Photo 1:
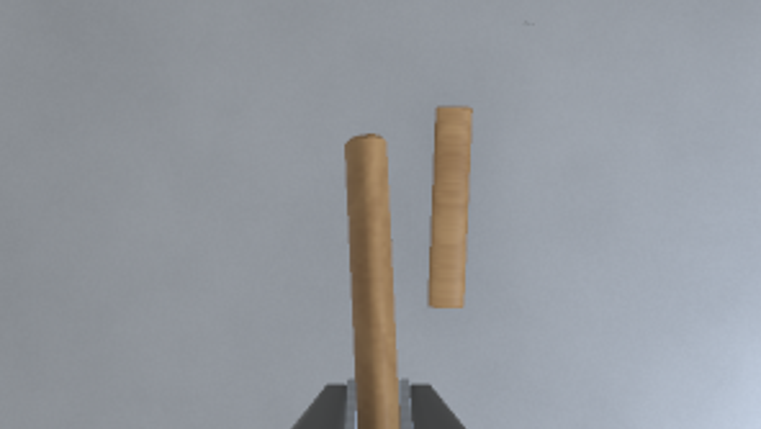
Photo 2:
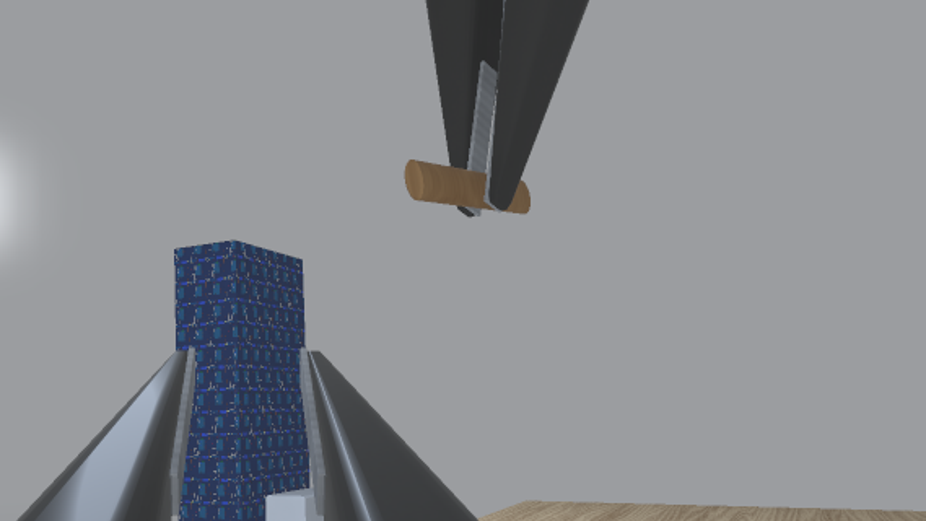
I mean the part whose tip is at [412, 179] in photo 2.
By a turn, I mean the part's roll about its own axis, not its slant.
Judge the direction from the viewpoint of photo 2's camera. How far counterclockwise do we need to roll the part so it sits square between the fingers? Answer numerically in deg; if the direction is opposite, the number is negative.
-6
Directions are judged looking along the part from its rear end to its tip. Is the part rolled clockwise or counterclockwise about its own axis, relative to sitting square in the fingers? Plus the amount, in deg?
6 degrees clockwise
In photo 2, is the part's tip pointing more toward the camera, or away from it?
Toward
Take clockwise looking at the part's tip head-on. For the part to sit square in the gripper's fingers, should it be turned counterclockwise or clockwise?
Clockwise
